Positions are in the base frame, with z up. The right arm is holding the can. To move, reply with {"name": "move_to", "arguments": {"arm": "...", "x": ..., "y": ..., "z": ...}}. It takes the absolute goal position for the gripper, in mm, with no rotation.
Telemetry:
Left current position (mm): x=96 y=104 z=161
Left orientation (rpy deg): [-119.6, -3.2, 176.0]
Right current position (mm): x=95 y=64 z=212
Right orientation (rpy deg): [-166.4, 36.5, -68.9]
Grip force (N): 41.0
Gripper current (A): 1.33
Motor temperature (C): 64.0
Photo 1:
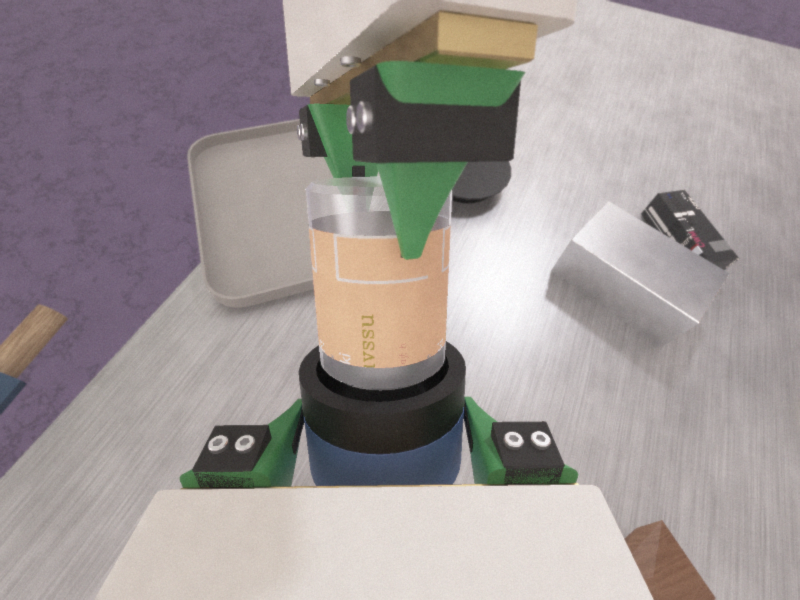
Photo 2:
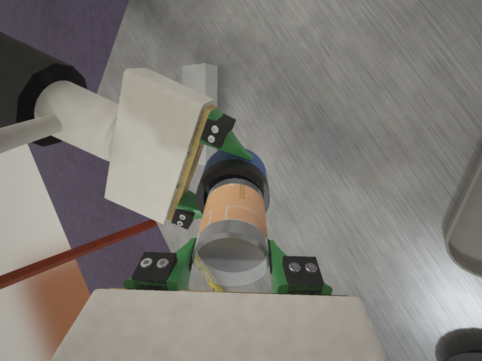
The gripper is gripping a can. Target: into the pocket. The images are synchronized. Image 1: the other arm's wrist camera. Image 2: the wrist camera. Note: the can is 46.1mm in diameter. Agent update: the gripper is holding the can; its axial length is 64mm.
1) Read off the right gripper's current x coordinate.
95
